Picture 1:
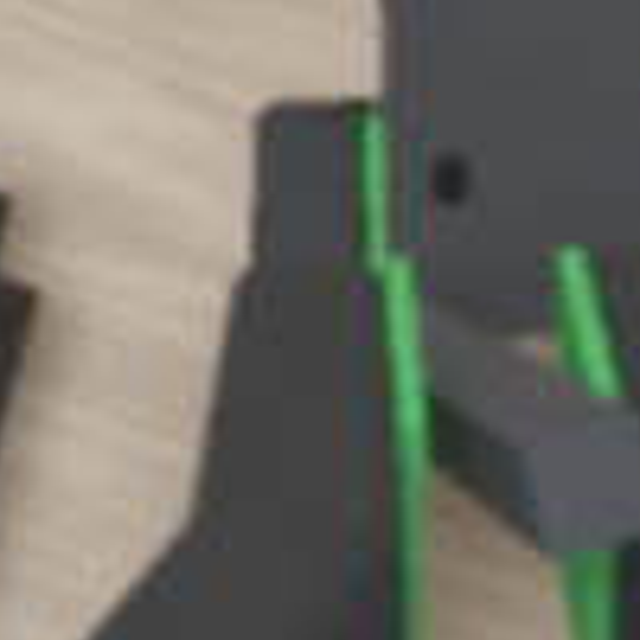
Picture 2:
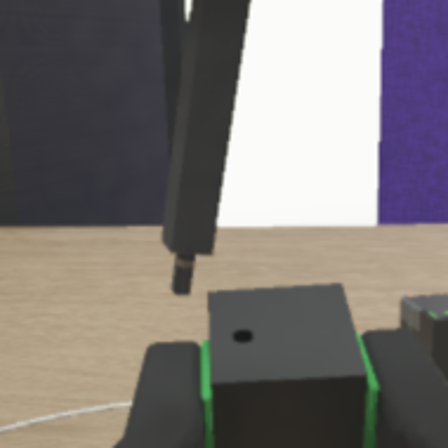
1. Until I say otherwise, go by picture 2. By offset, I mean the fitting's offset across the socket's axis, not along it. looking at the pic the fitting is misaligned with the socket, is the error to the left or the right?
to the left
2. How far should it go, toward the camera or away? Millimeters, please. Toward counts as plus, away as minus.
-7.8 mm
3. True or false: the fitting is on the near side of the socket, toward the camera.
True
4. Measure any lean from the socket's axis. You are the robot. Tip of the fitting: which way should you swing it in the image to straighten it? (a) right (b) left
a
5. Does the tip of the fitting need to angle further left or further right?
Further right
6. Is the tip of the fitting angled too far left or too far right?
Too far left
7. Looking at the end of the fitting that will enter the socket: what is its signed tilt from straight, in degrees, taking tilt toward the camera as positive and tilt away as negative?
9°
